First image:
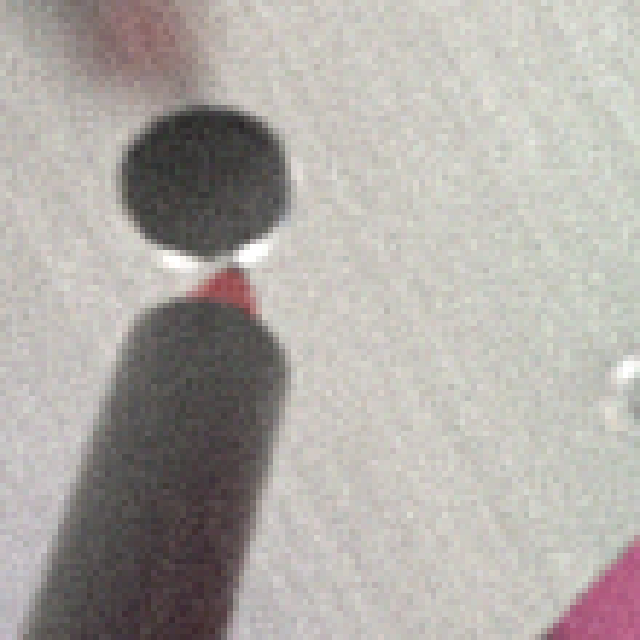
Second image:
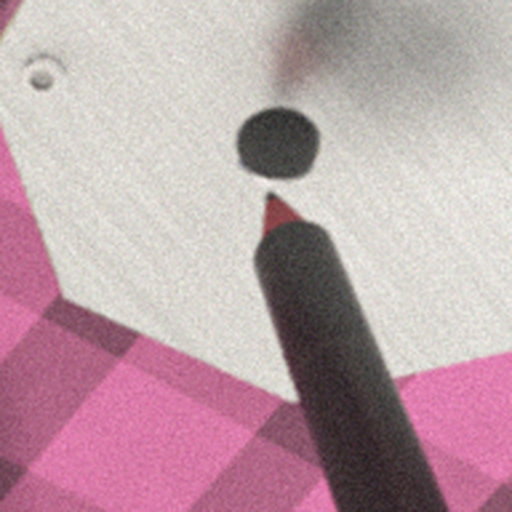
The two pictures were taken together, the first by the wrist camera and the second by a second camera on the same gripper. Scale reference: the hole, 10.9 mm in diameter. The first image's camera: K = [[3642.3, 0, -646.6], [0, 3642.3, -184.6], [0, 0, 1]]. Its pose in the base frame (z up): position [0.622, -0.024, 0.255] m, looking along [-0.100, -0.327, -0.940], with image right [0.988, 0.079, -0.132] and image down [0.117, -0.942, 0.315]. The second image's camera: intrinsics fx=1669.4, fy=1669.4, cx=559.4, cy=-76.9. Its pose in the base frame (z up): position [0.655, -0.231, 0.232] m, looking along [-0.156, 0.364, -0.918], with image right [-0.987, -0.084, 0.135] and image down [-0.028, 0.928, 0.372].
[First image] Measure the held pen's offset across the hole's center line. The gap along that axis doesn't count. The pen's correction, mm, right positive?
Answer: -1 mm
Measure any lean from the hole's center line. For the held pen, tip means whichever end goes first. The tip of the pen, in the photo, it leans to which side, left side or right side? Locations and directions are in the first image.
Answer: right
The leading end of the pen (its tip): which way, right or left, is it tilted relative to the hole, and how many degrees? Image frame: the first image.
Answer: Right, 12°
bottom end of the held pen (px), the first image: (236,267)
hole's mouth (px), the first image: (206,186)
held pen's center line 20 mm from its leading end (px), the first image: (192,412)
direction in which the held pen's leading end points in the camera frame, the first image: [0.34, -0.30, 0.89]
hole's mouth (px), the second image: (278,146)
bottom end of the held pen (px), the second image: (270,193)
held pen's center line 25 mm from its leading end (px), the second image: (312,303)
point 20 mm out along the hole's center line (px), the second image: (274,227)
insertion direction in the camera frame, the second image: [-0.13, -0.37, 0.92]
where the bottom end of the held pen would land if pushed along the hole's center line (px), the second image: (272,146)
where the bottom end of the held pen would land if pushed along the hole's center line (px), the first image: (218,186)
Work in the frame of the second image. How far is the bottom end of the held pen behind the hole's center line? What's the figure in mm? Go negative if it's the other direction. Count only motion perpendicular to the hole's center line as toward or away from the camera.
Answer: 0
